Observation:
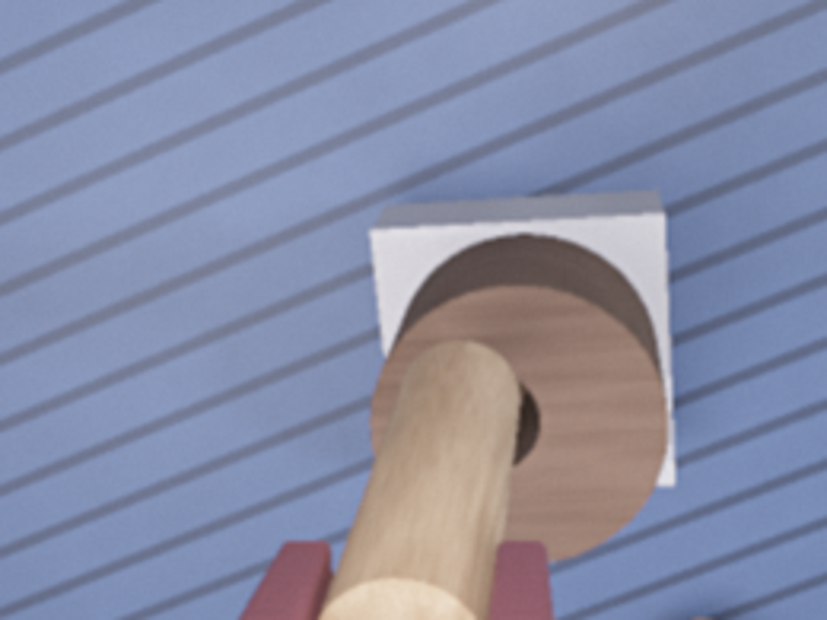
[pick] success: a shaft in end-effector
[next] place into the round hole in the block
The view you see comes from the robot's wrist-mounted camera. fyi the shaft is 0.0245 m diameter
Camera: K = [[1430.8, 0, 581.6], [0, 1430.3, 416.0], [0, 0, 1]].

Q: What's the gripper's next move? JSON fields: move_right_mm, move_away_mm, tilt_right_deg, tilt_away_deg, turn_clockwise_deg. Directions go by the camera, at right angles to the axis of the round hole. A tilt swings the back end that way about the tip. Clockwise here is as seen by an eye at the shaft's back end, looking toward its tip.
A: {"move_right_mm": 6.3, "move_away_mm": 14.2, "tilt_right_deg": 0, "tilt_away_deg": 0, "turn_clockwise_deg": 0}
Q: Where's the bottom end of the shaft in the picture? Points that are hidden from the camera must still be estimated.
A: (461, 394)
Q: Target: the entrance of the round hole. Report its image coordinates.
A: (485, 422)
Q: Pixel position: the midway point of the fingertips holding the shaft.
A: (415, 600)
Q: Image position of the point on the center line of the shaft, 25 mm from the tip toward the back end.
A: (450, 438)
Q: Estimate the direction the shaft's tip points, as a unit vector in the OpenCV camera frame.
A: [0.00, -0.35, 0.94]
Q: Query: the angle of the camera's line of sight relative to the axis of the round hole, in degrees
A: 22
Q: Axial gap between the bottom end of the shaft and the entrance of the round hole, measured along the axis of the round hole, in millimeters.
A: 23.0 mm
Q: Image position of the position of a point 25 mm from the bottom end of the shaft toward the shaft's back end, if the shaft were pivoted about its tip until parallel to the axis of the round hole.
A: (450, 438)
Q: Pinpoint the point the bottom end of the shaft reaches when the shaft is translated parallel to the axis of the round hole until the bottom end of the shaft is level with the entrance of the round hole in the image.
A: (469, 358)
